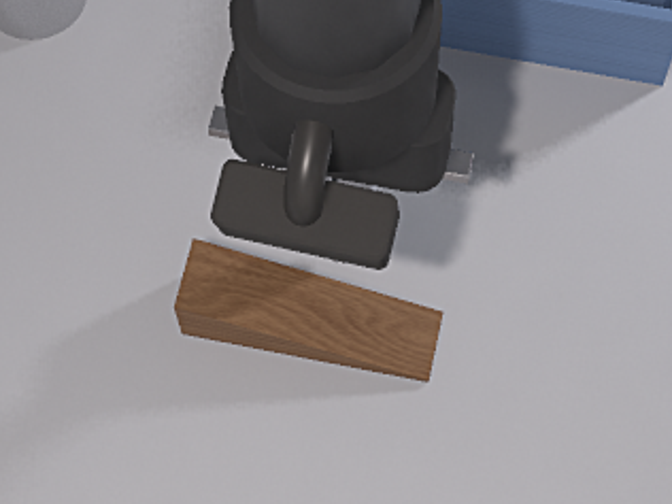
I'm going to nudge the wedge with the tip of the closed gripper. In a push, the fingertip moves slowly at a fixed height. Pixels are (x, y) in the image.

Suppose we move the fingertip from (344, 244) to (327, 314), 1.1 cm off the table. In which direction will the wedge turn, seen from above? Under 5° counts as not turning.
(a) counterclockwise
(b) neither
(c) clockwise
c
